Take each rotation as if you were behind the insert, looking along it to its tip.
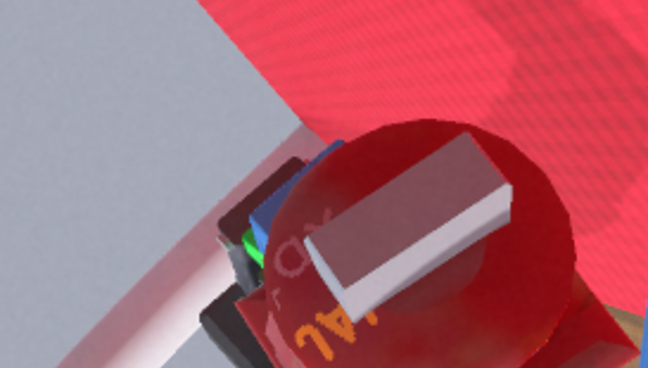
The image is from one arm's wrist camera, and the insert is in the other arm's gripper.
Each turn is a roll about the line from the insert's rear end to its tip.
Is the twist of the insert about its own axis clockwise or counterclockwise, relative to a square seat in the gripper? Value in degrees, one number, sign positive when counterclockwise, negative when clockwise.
9

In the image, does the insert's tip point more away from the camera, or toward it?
Toward
